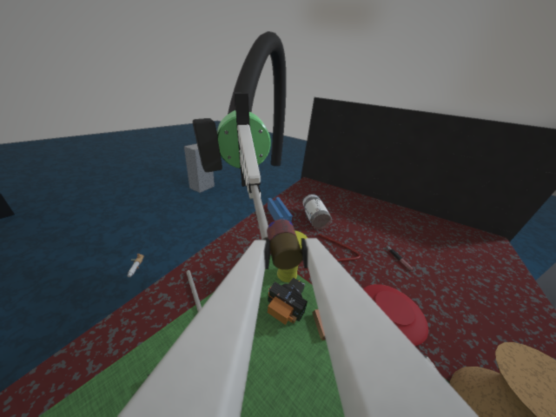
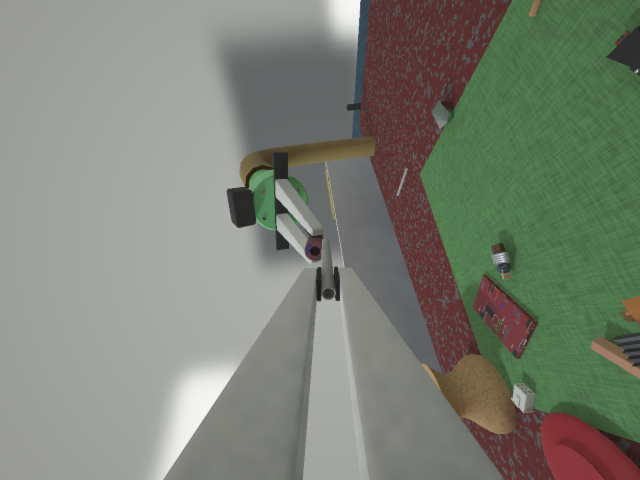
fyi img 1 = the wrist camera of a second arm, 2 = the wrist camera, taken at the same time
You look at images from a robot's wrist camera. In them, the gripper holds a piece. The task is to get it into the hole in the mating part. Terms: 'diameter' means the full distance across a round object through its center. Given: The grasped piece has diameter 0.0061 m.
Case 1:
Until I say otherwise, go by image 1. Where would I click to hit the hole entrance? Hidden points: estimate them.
[280, 230]

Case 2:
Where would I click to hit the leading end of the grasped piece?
[266, 240]

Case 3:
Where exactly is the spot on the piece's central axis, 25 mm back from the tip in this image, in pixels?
[261, 217]

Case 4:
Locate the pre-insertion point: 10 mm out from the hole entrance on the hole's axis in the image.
[277, 219]

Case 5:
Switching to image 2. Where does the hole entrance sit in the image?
[315, 251]

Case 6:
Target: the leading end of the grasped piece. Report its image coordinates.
[325, 241]

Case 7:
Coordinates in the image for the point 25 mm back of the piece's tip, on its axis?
[326, 250]

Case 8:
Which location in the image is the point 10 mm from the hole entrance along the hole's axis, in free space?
[314, 255]

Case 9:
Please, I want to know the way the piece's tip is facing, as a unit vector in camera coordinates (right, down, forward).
[0.01, -0.24, 0.97]

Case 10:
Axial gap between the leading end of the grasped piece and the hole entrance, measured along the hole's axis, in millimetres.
0.9 mm

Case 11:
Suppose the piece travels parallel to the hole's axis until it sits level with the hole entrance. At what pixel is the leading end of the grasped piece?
[325, 241]

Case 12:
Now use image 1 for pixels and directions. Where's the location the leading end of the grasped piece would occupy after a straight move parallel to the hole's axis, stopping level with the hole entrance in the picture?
[267, 241]

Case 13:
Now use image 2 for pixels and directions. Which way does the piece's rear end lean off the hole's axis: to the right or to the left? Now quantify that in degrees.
Right, 1°

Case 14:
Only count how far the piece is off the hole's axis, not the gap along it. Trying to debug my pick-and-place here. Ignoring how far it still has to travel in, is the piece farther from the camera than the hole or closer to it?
Closer

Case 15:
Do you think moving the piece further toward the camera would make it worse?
Yes

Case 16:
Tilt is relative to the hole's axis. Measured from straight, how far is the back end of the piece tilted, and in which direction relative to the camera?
2°, toward the camera

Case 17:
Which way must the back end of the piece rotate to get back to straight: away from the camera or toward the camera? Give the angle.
Away from the camera, 2°
